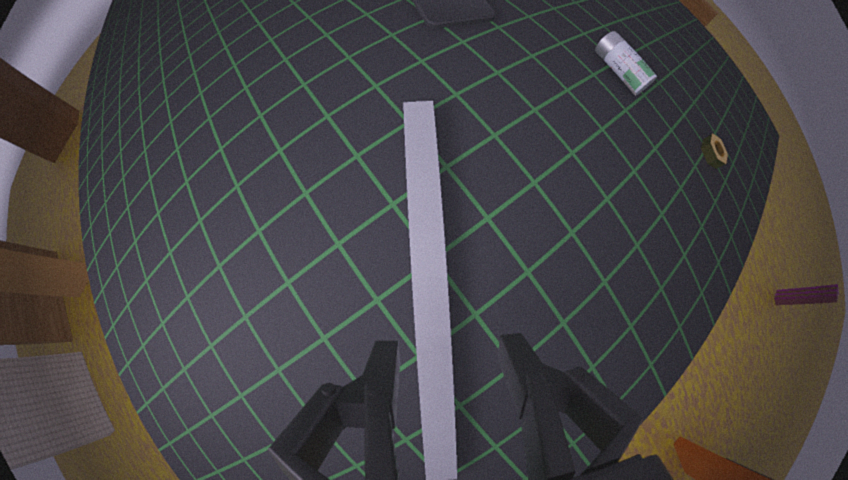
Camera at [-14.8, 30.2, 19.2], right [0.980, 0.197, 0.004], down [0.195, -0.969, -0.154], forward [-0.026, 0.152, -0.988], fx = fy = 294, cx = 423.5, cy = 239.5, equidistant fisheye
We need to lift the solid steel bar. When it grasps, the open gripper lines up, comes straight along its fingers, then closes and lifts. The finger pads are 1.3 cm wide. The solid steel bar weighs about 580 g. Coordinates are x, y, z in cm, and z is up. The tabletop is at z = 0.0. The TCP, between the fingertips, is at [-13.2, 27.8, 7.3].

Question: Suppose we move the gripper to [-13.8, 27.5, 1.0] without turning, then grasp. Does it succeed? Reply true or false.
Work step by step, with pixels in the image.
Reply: Open fingertips: [397, 332] and [463, 329]
Their height above the table: 1.0 cm
Way in: clear.
The fingers overlap it by 0.7 cm from their tips.
Width at the pads: 2.1 cm
Once gripped, the pads press on it head-on.
Weight: about 580 g
Center of mass: [430, 293]
The pads can hold that.
Answer: true

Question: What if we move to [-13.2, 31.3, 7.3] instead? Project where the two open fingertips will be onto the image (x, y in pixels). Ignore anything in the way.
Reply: [416, 268] and [514, 264]

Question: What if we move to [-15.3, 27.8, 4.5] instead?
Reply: [363, 331] and [445, 329]

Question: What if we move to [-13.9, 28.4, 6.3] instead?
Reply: [387, 331] and [480, 327]

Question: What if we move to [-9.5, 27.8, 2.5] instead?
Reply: [470, 345] and [536, 339]

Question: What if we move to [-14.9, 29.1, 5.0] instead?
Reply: [373, 308] and [458, 306]

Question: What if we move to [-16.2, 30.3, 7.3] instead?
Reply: [340, 276] and [439, 274]

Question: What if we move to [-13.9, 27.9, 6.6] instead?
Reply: [385, 344] and [479, 340]

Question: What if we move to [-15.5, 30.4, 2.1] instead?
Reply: [376, 281] and [446, 279]
